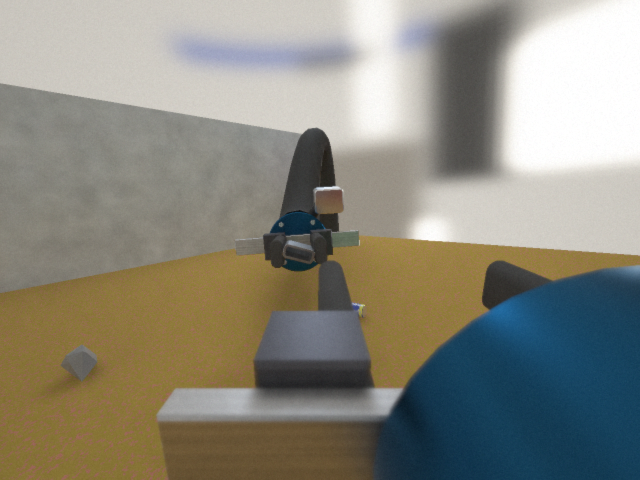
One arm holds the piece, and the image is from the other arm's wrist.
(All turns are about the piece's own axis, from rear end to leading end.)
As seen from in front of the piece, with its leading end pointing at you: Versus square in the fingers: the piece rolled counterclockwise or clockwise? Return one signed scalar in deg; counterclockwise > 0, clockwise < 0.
-19
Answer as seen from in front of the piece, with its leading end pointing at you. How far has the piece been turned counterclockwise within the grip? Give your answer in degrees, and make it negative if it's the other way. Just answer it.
-19
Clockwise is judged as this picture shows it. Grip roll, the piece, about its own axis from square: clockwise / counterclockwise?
Clockwise
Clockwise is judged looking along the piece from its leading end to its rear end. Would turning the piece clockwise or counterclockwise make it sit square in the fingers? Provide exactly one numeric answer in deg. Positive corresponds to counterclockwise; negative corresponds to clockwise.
19
